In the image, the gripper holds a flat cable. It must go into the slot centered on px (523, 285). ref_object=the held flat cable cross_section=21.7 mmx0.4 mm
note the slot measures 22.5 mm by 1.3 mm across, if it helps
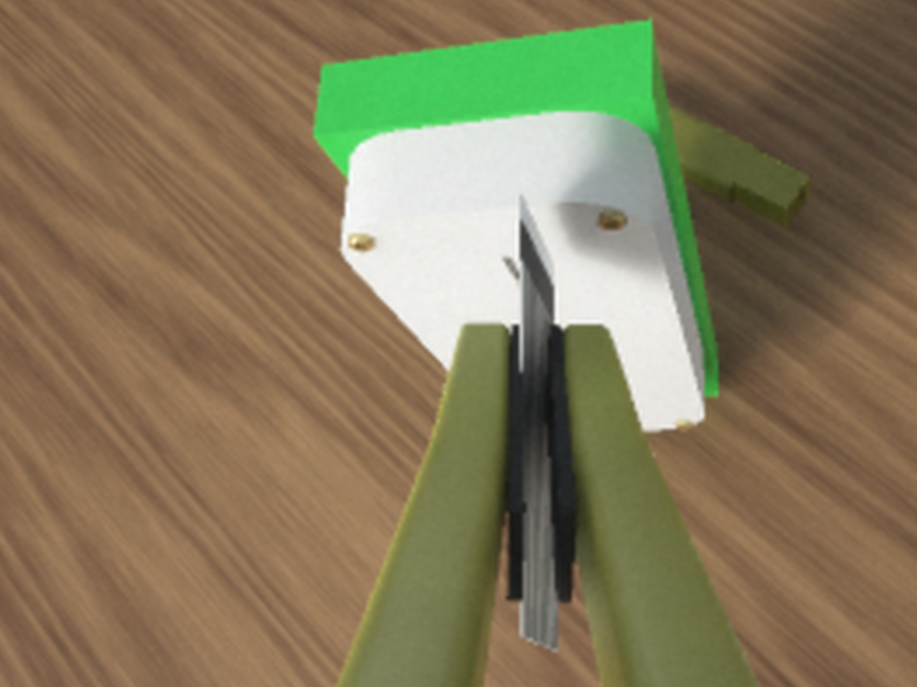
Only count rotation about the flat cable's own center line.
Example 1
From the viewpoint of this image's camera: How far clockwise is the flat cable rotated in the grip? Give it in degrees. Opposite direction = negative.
-14.3
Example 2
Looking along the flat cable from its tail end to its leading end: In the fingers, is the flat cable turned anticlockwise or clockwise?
Anticlockwise
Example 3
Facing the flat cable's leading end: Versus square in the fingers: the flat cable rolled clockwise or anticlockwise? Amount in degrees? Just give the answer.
14.3 degrees clockwise
